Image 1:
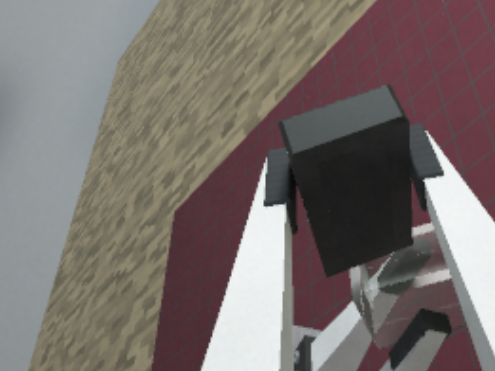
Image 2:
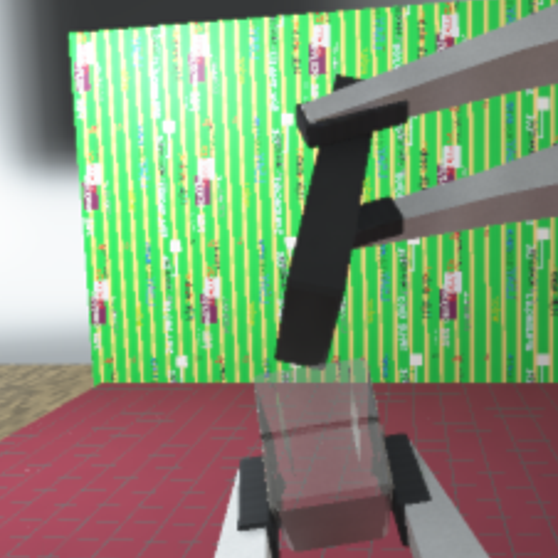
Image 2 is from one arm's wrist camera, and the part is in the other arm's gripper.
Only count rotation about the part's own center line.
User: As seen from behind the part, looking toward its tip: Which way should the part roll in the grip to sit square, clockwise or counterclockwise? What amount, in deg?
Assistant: clockwise, 11°

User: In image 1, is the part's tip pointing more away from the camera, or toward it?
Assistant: away
